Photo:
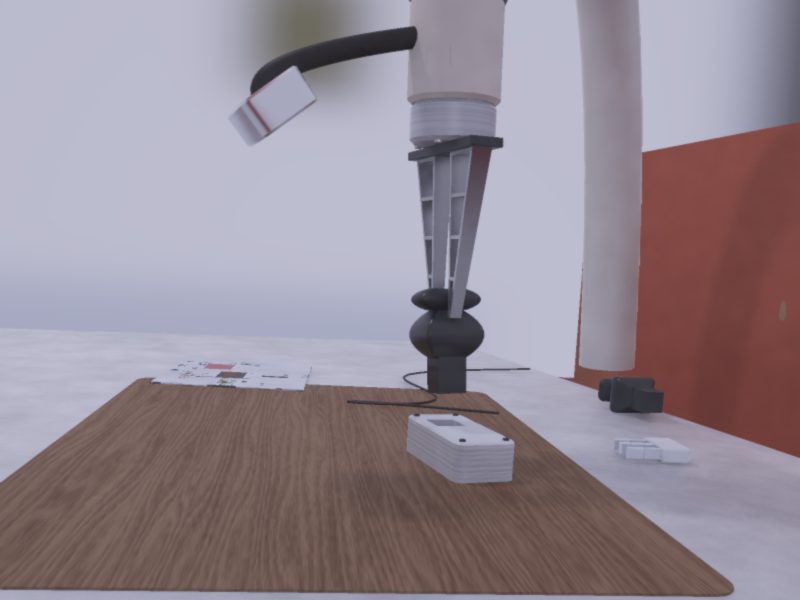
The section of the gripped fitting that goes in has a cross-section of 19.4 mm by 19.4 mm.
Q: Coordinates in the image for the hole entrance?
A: [445, 422]

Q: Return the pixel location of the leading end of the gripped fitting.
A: [446, 392]

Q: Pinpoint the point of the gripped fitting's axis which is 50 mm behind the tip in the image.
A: [446, 316]

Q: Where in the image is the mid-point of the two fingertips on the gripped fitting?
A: [445, 315]

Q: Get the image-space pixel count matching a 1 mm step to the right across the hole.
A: 1.5

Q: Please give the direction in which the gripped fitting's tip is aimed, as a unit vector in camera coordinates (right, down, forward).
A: [0.01, 1.00, -0.02]

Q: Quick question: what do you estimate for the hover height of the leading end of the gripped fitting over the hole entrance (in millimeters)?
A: 20.3 mm

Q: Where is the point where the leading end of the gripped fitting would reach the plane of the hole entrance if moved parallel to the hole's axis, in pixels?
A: [444, 423]

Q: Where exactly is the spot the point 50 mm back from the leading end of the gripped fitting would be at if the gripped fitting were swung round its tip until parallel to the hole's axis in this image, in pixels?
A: [451, 316]

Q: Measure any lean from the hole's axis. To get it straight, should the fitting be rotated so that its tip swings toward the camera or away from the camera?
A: Away from the camera

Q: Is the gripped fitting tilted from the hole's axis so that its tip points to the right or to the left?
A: right

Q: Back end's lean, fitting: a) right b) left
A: b

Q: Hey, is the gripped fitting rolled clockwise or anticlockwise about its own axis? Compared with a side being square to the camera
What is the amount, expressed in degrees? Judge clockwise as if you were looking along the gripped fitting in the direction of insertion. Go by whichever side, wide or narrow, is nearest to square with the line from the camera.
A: anticlockwise, 24°

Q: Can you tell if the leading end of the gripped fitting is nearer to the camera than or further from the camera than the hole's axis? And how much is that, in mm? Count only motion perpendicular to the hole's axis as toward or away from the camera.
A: Can't tell exactly from this view: somewhere between 9.0 mm nearer and 5.0 mm further. A closer look or another angle would help.
